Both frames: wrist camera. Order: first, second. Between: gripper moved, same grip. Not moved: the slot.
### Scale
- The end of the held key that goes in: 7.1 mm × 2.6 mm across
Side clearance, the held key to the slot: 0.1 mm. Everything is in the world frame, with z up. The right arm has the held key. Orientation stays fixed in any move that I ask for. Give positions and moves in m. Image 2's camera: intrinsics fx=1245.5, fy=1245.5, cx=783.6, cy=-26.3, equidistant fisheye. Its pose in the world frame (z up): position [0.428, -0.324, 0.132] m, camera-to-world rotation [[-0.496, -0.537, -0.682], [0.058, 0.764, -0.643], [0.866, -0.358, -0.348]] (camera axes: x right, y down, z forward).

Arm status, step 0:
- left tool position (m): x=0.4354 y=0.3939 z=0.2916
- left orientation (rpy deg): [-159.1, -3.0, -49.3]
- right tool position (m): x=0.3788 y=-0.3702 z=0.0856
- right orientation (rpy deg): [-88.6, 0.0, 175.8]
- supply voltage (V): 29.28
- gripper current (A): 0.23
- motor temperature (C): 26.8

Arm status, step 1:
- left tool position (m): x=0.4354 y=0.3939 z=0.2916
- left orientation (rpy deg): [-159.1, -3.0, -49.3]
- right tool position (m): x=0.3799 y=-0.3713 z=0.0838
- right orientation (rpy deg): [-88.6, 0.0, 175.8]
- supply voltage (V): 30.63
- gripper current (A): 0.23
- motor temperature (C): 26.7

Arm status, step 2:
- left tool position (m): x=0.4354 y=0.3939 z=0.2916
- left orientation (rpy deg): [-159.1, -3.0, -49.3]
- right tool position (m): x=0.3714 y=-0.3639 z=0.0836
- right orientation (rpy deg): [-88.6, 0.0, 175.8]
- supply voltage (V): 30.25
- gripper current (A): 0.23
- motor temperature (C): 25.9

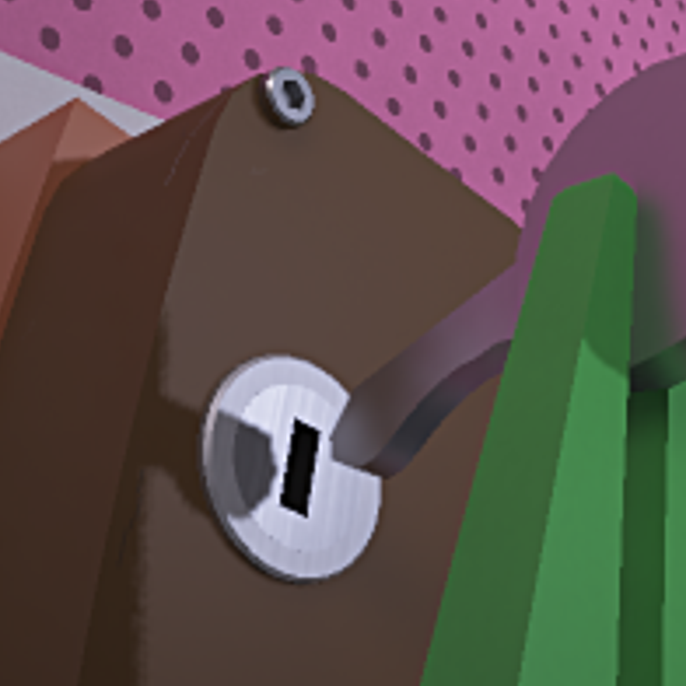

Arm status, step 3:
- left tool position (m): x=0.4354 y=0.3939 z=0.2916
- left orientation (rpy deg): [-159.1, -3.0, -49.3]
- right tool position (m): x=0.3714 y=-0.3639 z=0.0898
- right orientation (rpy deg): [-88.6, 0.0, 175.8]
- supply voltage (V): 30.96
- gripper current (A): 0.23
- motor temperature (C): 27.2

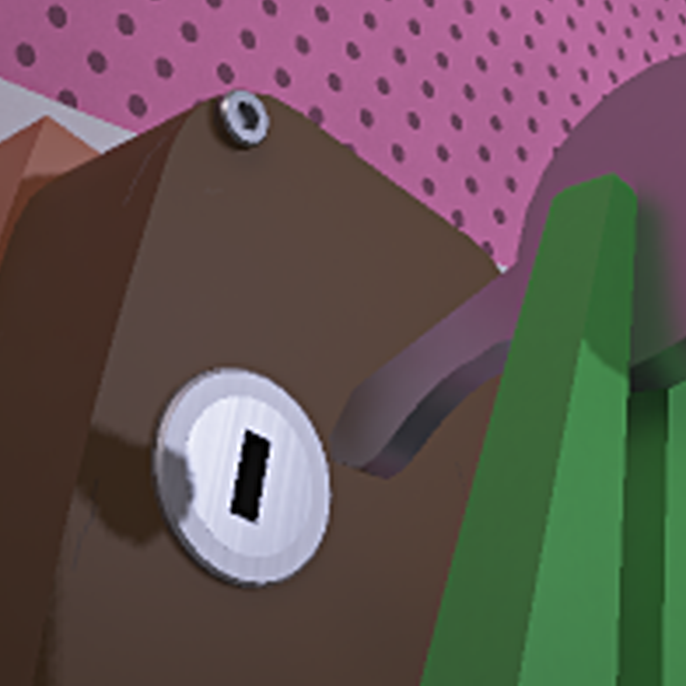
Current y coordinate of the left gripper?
0.3939 m
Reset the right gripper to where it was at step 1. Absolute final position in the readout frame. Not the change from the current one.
x=0.3799 y=-0.3713 z=0.0838
